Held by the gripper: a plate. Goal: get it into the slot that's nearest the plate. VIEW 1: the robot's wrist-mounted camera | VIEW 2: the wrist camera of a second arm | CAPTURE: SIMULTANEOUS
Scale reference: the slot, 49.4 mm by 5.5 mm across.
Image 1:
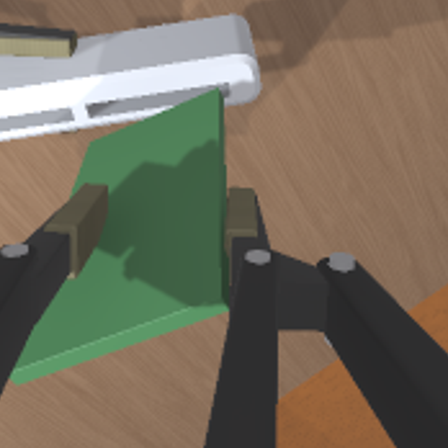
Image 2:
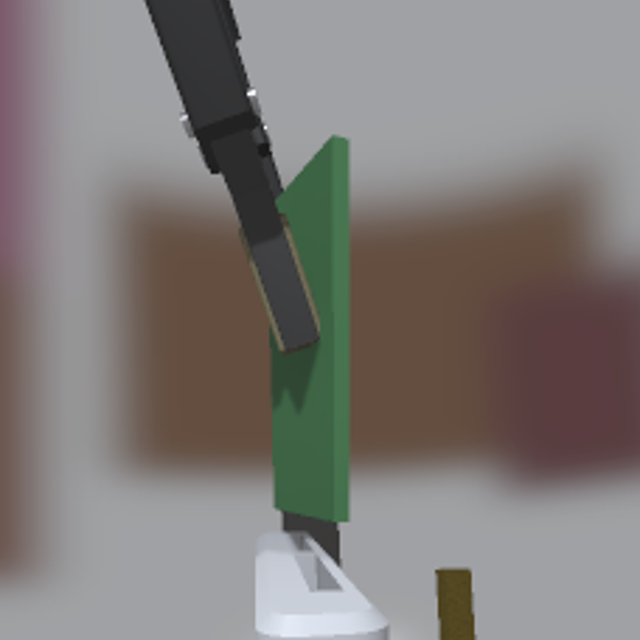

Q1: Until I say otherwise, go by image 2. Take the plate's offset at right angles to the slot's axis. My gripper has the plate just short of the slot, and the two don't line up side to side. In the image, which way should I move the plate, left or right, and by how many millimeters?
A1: Left, 3.2 mm
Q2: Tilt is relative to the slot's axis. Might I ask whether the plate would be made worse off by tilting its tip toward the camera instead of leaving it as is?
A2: No
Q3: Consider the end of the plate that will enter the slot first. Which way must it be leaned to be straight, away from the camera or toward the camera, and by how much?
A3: Toward the camera, 2°
